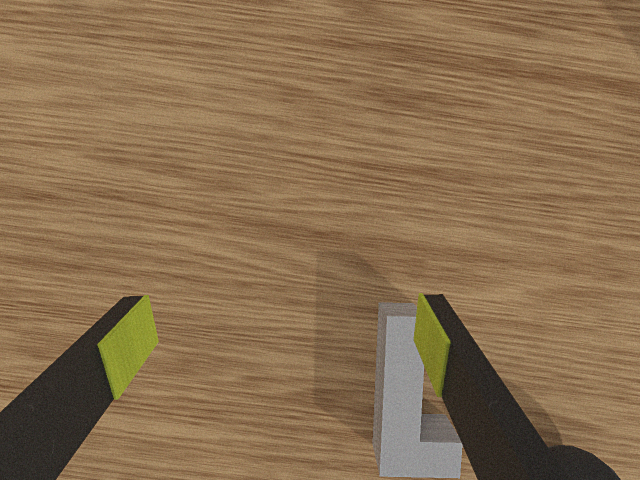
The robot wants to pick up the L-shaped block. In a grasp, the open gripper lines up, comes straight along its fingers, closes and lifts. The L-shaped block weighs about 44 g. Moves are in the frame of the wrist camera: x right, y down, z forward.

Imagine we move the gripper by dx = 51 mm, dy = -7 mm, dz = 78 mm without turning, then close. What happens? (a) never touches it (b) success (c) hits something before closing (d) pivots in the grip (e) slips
a

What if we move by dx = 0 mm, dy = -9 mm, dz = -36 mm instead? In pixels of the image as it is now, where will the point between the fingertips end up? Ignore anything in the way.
(263, 312)

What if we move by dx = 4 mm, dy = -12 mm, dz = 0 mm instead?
(298, 277)

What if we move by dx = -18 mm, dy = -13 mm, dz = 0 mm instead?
(220, 270)

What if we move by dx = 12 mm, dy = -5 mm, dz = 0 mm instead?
(327, 301)

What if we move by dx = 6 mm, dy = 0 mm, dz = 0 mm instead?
(305, 317)

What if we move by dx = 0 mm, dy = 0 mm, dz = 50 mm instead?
(297, 290)

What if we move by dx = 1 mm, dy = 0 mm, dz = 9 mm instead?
(291, 310)

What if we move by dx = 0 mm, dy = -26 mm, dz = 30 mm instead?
(293, 228)
